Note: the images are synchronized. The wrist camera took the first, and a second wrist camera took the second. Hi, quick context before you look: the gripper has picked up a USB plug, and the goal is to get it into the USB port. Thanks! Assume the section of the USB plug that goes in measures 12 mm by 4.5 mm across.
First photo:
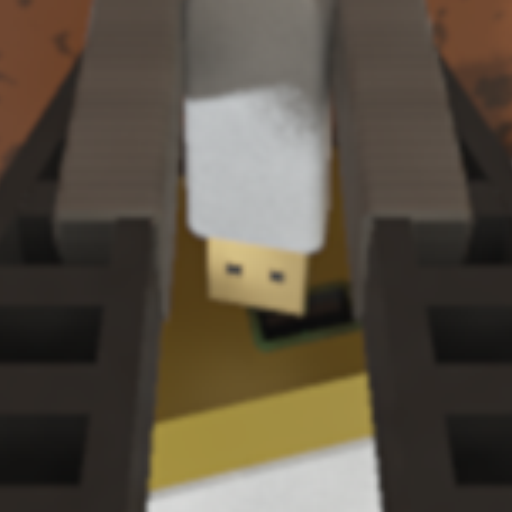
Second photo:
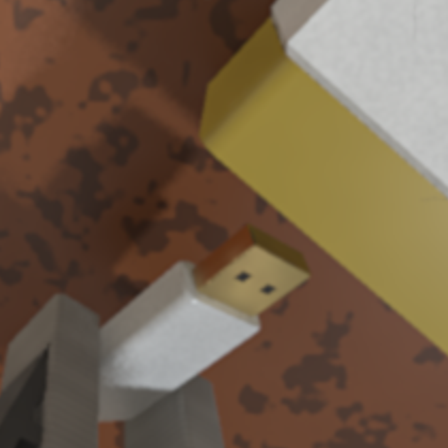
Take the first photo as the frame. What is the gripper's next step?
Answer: Swing the USB plug's back end 6 degrees closer to the camera, pivoting on its tip. Roll it 24 degrees counterclockwise, as seen from its back end. Shift the USB plug 0.0059 m right and 0.0015 m farther from the camera. Then guide it straight in.
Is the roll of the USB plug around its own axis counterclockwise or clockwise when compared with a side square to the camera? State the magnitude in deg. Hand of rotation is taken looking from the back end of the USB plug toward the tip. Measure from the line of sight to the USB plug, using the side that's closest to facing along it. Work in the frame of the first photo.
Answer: clockwise, 11 degrees
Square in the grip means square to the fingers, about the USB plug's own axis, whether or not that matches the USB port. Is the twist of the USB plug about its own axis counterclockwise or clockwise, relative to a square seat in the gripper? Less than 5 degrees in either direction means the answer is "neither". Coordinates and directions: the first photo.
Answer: clockwise
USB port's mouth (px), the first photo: [305, 314]
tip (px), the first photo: [258, 290]
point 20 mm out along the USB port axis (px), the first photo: [309, 210]
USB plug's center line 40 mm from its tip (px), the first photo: [258, 26]
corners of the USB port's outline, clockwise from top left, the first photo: [253, 306], [345, 286], [357, 323], [262, 344]
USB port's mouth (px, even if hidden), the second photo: [283, 191]
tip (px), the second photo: [280, 248]
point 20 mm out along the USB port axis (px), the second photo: [185, 280]
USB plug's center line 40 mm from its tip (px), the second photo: [110, 380]
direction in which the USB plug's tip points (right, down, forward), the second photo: [0.60, -0.62, -0.50]
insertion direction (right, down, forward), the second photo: [0.61, -0.67, -0.42]
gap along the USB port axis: 0.0066 m
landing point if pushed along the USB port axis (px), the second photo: [315, 218]
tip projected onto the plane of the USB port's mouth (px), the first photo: [258, 323]
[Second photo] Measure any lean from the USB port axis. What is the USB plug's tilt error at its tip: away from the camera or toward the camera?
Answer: The tip is off by 5° toward the camera.
